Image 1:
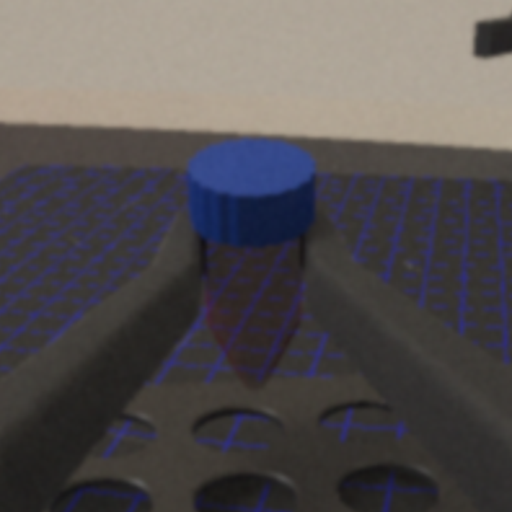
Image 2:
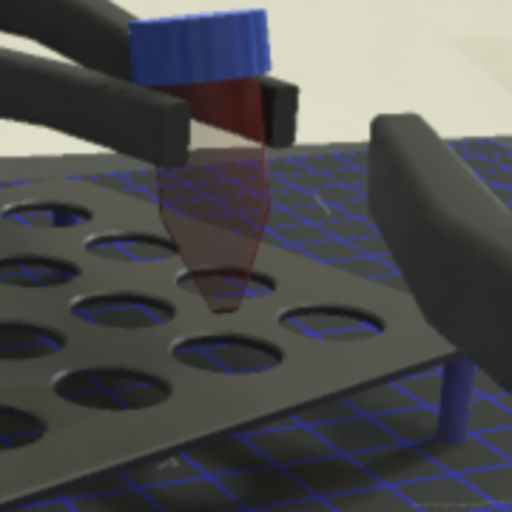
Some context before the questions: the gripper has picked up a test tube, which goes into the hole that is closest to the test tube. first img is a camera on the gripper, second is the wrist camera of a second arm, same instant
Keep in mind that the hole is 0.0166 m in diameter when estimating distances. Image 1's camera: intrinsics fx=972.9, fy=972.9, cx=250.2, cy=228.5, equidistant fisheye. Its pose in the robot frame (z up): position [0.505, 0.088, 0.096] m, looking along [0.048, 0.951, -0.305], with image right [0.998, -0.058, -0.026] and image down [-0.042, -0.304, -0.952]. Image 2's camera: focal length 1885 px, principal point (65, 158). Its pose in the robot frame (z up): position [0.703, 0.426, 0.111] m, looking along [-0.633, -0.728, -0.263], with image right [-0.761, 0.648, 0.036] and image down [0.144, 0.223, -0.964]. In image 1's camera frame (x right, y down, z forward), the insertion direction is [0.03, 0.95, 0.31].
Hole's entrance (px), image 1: (238, 427)
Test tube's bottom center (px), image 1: (255, 382)
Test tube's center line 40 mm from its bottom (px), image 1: (251, 185)
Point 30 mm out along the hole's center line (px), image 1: (233, 272)
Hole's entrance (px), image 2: (226, 351)
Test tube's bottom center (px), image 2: (224, 310)
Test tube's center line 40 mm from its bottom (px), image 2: (198, 39)
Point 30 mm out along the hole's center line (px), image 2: (239, 159)
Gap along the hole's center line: 7.8 mm
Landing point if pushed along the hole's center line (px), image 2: (221, 360)
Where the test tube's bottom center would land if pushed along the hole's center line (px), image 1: (256, 420)

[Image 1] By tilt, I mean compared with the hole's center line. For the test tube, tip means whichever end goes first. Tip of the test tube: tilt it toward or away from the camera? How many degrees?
Toward, 12°

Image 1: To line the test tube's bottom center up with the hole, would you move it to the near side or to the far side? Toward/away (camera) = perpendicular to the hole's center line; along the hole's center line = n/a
Near side

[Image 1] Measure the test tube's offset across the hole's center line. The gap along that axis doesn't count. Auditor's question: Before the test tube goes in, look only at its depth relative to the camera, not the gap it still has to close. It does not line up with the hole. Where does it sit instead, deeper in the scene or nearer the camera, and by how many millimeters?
Deeper in the scene, 2.3 mm

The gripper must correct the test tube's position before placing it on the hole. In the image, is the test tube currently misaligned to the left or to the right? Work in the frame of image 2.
To the left

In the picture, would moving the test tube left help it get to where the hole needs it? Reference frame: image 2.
No
